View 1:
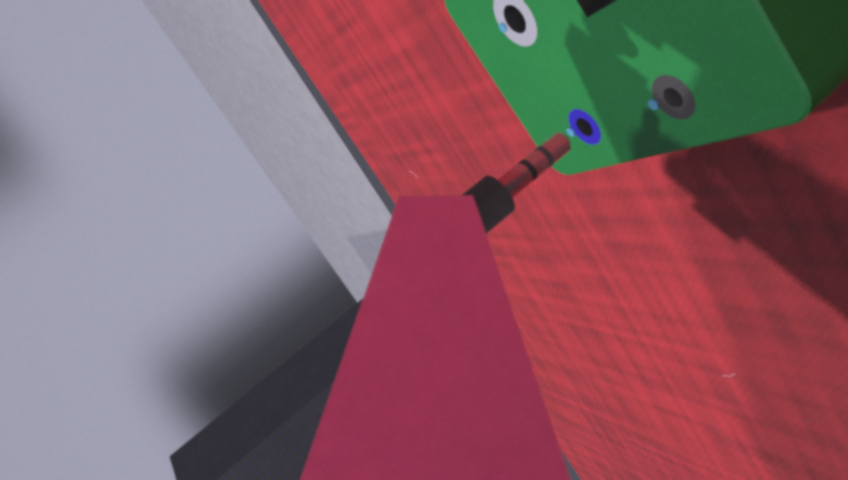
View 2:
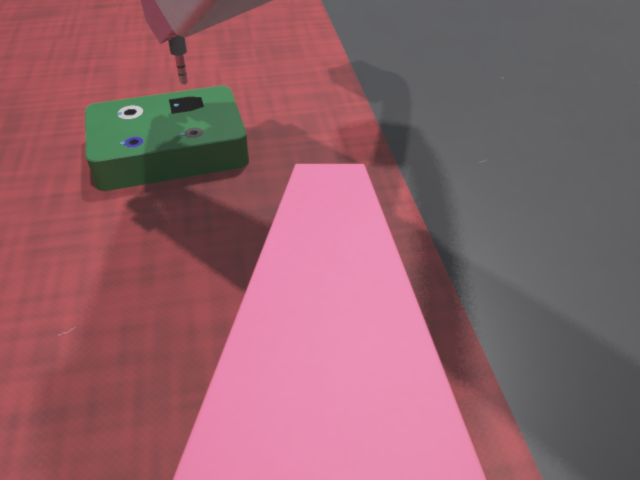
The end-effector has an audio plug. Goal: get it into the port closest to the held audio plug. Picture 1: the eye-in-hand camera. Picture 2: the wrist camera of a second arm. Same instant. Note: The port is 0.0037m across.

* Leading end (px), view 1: (564, 140)
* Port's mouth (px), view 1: (673, 97)
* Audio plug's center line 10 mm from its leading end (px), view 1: (518, 178)
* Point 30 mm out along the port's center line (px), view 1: (544, 206)
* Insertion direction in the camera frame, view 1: [0.74, -0.60, 0.30]
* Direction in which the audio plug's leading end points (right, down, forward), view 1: [0.74, -0.60, 0.30]
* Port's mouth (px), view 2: (193, 132)
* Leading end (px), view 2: (184, 83)
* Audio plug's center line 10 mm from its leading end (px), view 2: (180, 61)
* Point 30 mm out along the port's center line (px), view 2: (182, 69)
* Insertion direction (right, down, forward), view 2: [-0.01, 0.72, 0.70]
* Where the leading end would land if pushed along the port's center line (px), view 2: (191, 125)
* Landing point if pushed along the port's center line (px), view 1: (653, 67)
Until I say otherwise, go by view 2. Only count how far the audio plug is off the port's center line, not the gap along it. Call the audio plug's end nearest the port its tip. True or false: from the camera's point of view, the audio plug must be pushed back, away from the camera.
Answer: False
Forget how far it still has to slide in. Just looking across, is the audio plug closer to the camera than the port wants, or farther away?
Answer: farther away
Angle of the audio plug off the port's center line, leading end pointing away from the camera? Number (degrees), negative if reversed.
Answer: 0
